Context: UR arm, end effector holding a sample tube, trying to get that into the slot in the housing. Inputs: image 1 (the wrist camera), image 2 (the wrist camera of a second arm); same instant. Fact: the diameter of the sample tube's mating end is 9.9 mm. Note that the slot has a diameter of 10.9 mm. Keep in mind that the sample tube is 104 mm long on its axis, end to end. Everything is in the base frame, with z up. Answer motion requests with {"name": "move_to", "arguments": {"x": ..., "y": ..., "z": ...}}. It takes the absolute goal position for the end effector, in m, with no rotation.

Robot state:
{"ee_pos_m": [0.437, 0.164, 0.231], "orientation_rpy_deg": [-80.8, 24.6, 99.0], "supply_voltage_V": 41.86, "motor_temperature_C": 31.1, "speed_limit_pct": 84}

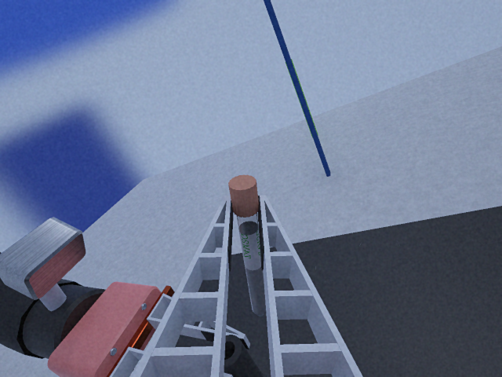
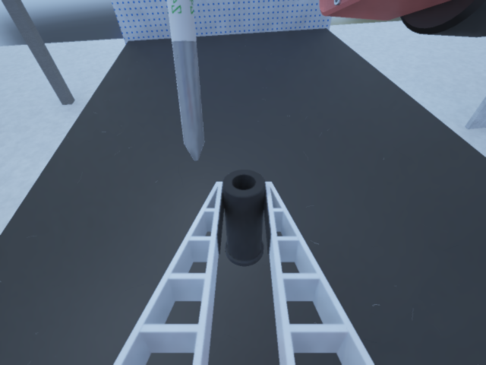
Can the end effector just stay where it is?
{"name": "move_to", "arguments": {"x": 0.437, "y": 0.164, "z": 0.231}}
